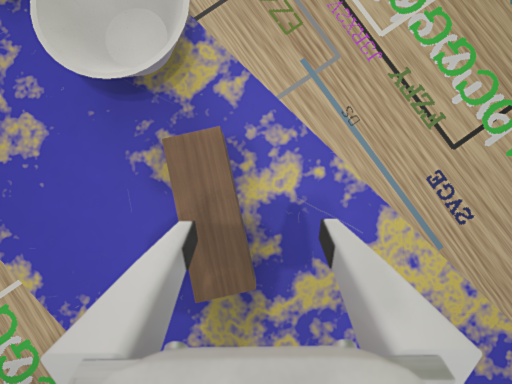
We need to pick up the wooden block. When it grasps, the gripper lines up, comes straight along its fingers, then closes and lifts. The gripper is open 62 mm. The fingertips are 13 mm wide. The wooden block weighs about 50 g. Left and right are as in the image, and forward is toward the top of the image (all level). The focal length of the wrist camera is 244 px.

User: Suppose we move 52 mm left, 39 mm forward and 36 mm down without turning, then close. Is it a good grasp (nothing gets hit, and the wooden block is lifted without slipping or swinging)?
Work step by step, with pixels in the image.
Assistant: Open fingertips: (132, 165) and (225, 164)
Their height above the table: 14 mm
Way in: a finger hits the wooden block at (224, 178).
Answer: No
